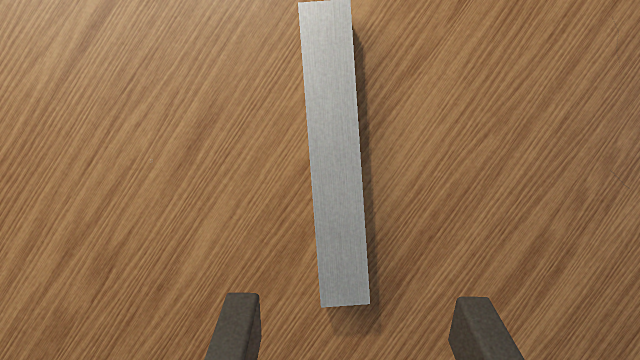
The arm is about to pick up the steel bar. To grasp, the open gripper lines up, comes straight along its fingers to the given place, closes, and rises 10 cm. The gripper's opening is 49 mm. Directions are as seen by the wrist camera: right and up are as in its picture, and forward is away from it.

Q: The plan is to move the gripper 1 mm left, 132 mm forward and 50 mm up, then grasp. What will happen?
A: It's held firmly, and lifts cleanly.
